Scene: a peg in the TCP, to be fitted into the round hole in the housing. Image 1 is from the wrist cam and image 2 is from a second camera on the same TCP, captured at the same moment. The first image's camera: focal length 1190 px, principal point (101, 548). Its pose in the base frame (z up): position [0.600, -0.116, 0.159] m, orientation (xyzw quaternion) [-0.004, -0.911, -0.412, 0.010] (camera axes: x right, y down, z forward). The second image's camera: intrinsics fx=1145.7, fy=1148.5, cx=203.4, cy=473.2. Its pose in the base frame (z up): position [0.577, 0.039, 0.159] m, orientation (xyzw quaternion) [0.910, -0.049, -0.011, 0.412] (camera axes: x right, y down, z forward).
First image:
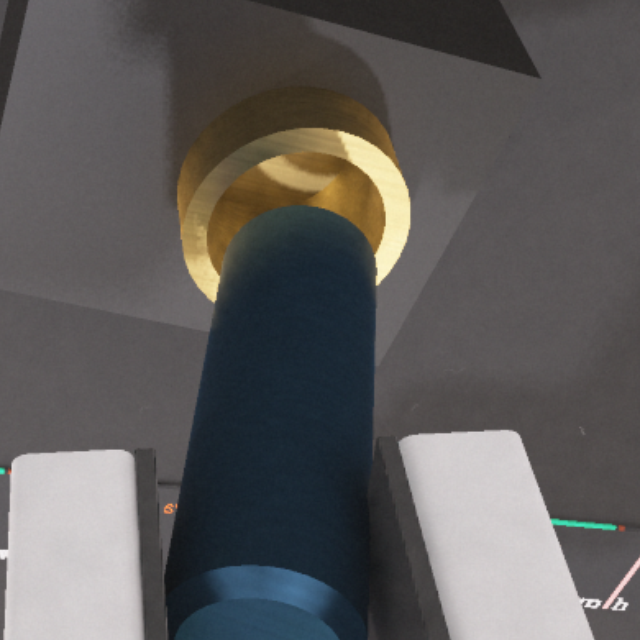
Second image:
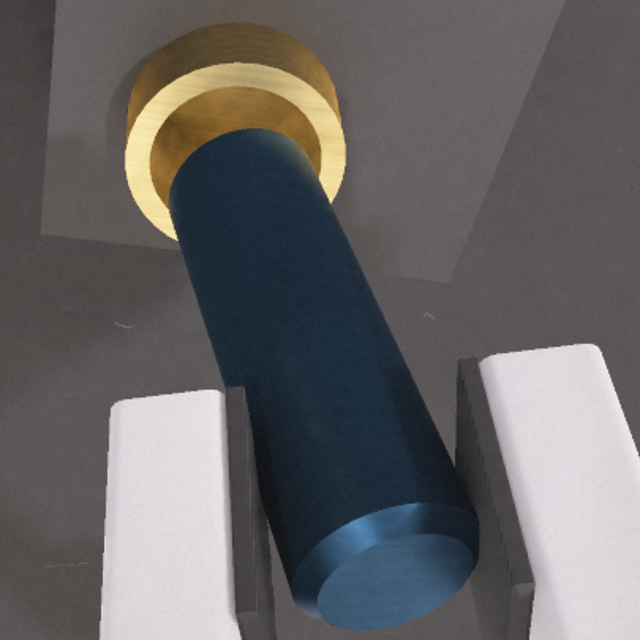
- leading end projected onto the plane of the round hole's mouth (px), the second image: (236, 159)
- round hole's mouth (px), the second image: (235, 165)
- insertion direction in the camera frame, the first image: [-0.02, -0.75, 0.66]
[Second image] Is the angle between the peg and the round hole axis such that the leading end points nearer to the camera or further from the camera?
nearer
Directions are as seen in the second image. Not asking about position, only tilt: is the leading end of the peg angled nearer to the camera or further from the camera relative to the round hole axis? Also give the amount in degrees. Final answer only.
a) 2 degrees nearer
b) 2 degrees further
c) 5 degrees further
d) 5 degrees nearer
a
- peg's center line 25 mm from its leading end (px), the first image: (284, 407)
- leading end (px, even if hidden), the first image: (299, 265)
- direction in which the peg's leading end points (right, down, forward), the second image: [-0.21, -0.75, 0.63]
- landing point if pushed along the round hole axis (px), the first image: (293, 238)
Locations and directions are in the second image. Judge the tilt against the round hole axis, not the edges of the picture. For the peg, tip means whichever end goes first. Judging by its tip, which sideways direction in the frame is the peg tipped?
Left
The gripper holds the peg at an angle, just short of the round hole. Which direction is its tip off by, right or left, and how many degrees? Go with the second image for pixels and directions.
Left, 11 degrees
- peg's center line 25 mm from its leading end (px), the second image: (296, 333)
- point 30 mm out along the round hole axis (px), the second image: (247, 337)
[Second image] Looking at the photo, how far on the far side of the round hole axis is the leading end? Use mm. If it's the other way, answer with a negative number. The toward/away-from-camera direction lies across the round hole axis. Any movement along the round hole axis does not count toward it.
-0.8
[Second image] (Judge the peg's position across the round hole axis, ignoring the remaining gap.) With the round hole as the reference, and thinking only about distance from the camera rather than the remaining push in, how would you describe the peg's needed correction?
Further from the camera
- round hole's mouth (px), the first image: (295, 232)
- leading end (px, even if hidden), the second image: (238, 185)
